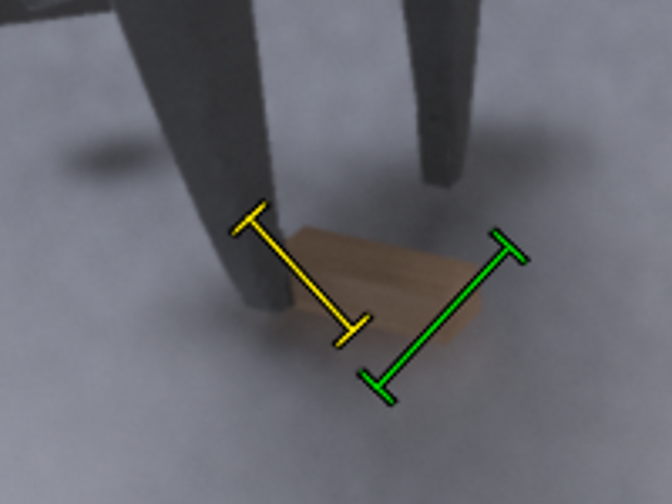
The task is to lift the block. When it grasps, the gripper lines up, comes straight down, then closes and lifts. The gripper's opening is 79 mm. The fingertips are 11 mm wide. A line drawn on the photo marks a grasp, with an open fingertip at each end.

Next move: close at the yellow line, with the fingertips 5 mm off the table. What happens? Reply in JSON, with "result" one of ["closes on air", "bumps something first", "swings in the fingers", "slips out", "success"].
{"result": "slips out"}
